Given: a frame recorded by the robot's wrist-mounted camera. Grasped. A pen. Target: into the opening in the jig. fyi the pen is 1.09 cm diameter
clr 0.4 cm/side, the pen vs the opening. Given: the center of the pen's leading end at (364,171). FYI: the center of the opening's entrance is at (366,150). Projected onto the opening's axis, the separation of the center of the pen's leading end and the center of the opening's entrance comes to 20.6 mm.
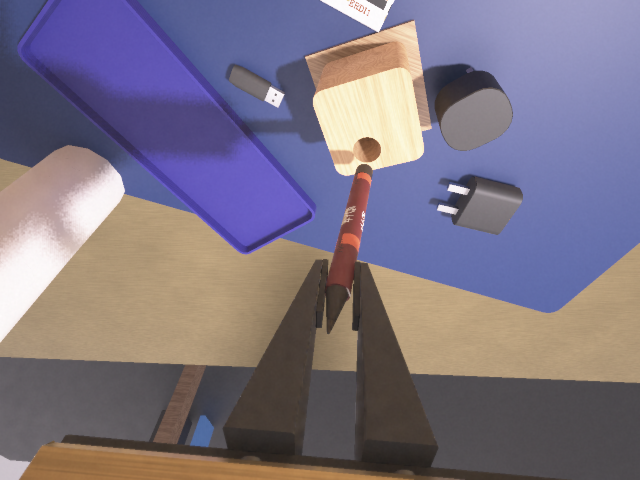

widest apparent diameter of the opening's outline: 28 px
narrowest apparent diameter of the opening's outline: 25 px
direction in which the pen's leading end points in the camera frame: [0.17, -0.60, 0.78]
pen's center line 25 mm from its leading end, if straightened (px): (363,193)
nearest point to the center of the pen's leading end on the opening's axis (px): (366,166)
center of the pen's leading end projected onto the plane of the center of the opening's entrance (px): (365,155)

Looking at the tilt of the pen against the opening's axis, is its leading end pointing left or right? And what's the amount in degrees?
4° right

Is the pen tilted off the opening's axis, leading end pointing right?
yes

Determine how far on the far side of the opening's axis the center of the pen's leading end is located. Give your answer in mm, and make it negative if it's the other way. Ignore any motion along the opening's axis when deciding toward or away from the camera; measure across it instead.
3.6

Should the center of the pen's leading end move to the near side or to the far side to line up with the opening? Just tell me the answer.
near side

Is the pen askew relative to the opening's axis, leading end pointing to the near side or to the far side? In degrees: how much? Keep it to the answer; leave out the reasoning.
5° to the far side

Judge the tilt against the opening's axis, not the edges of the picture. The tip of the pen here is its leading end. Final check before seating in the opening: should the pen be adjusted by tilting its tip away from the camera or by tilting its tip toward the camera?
It should be adjusted by tilting its tip 5° toward the camera.
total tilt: 6°
